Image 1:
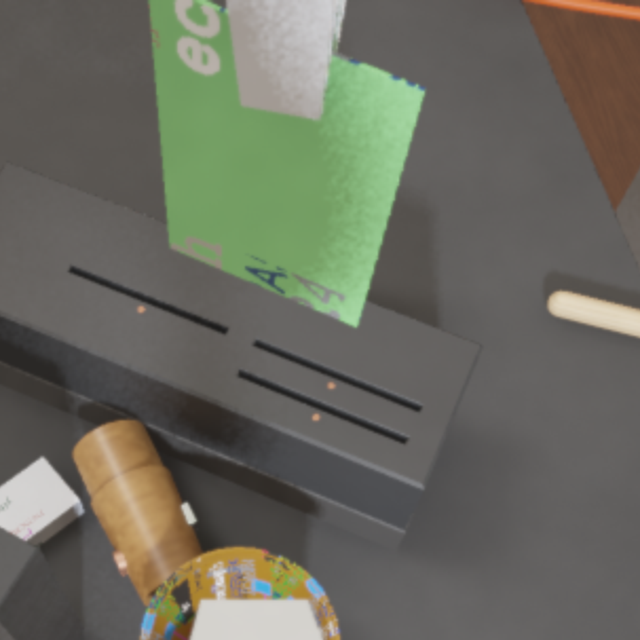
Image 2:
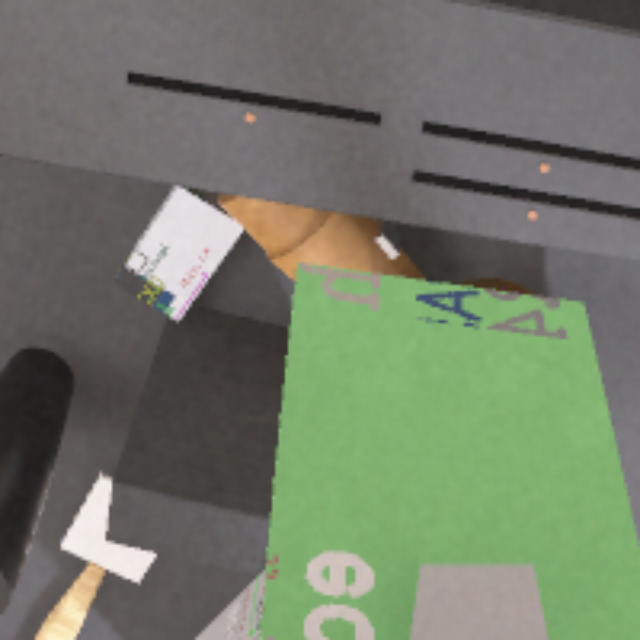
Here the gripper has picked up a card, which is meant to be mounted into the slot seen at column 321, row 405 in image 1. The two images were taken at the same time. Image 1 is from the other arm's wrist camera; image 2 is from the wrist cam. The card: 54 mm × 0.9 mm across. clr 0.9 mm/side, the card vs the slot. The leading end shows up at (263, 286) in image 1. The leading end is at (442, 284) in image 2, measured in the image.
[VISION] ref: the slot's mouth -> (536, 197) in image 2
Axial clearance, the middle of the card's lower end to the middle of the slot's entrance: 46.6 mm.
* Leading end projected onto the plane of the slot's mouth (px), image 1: (258, 374)
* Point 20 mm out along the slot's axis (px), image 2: (544, 241)
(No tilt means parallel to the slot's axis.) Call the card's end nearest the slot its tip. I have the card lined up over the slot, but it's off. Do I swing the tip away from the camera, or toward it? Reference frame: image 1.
Toward the camera.
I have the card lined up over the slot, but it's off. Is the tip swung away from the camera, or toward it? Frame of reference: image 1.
Away from the camera.
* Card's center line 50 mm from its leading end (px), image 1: (273, 163)
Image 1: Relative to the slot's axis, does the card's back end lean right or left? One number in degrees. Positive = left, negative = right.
-1
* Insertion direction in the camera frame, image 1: [-0.02, 0.37, 0.93]
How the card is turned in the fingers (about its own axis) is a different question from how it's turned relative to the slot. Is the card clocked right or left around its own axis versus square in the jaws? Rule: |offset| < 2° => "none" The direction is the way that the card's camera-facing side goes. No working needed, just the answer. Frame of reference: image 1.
Left
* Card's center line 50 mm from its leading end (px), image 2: (455, 474)
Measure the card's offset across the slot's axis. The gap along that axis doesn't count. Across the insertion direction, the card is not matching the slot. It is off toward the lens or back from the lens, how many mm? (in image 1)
Back from the lens, 8 mm.
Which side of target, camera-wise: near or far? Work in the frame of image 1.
Far.
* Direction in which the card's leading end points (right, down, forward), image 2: [-0.07, -0.51, 0.86]
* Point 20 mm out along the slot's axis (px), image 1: (327, 372)
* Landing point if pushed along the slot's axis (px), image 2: (441, 173)
